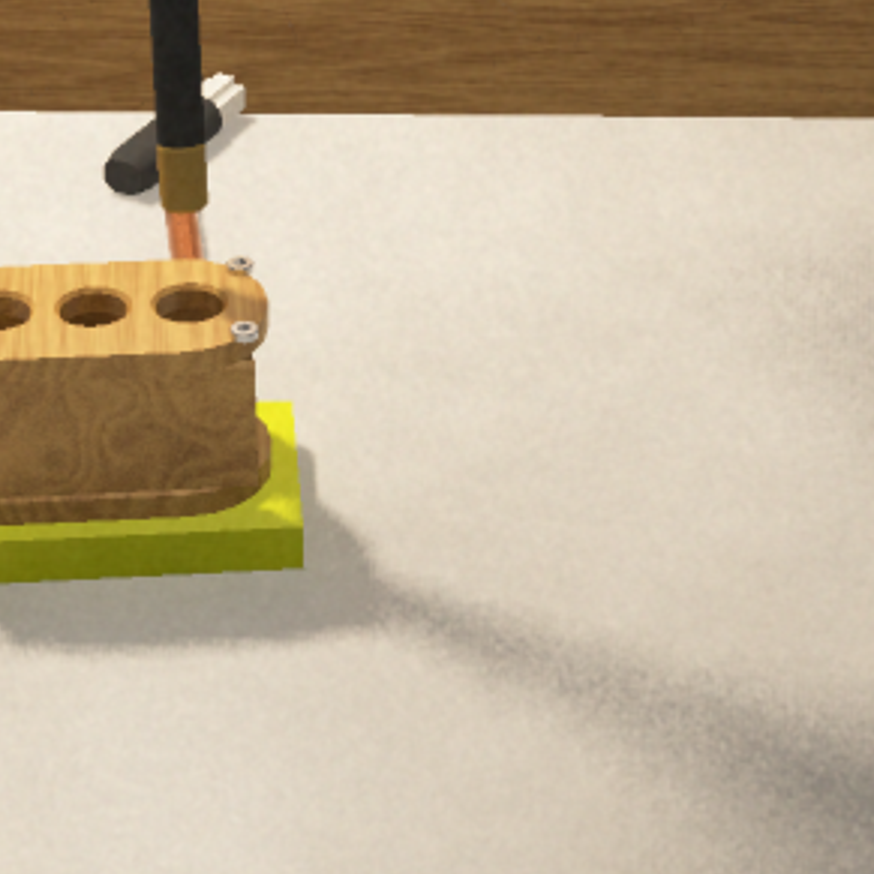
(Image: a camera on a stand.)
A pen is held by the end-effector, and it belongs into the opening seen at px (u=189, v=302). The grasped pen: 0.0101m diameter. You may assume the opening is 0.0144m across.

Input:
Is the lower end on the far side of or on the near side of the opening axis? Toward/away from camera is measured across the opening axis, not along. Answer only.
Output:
Far side
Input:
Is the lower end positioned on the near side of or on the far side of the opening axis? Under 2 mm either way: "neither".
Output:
Far side
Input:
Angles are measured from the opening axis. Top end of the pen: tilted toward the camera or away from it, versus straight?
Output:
Away
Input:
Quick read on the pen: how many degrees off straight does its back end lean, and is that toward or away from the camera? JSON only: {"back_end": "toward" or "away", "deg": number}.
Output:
{"back_end": "away", "deg": 13.8}
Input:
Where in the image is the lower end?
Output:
(184, 208)
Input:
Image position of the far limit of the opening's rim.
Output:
(188, 285)
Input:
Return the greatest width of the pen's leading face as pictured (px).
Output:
38 px
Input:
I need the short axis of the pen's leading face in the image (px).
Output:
10 px
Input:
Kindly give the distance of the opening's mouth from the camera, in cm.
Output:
58.7 cm
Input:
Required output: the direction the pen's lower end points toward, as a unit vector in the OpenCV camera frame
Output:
[0.03, 0.96, 0.27]
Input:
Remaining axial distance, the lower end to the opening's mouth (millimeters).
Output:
17.3 mm
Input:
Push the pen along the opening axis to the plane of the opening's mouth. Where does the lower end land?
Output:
(187, 279)
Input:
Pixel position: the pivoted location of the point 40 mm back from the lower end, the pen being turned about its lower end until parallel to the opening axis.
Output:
(177, 37)
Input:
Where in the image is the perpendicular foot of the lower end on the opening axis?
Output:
(186, 231)
